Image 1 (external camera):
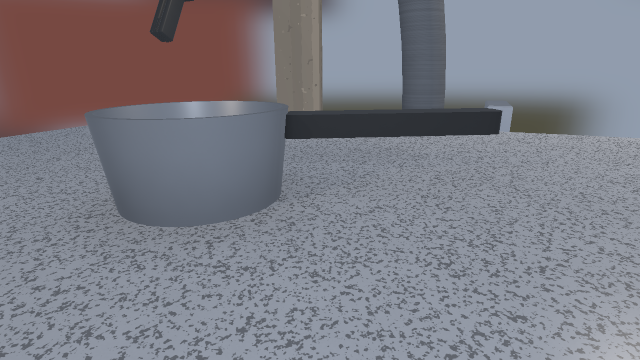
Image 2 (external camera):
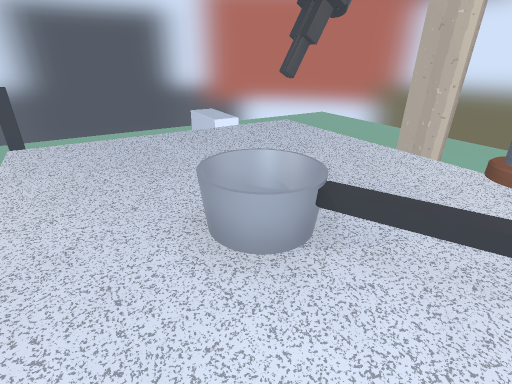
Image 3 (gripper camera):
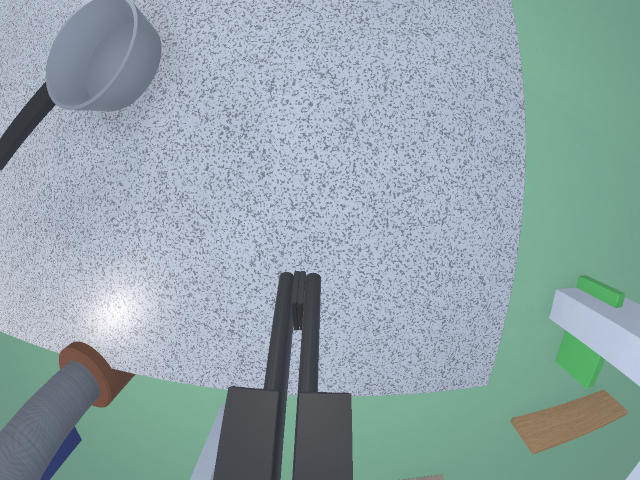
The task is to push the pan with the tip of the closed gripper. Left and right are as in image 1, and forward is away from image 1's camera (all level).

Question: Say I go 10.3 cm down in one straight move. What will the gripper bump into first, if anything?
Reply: Nothing
